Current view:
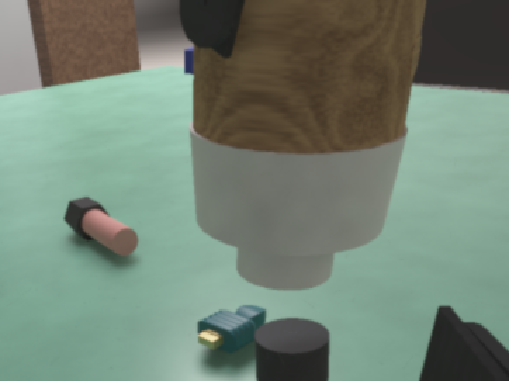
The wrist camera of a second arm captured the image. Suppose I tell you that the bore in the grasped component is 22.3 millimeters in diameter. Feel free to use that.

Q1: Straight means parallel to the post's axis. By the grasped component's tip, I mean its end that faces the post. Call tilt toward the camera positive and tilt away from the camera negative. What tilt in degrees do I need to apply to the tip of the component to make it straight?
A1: +2°
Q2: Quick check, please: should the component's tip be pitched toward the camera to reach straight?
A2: Yes
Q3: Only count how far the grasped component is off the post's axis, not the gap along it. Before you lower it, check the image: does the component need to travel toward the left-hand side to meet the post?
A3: No
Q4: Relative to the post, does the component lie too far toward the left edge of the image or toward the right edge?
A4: It lies too far toward the left edge.
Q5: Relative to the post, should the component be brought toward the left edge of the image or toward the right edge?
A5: It should be brought toward the right edge.
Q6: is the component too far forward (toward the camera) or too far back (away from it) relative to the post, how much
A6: too far forward, 2 mm
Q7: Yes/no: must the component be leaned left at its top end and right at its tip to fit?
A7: yes
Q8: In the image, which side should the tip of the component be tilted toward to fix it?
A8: Right
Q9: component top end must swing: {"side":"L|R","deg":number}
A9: {"side":"L","deg":5}
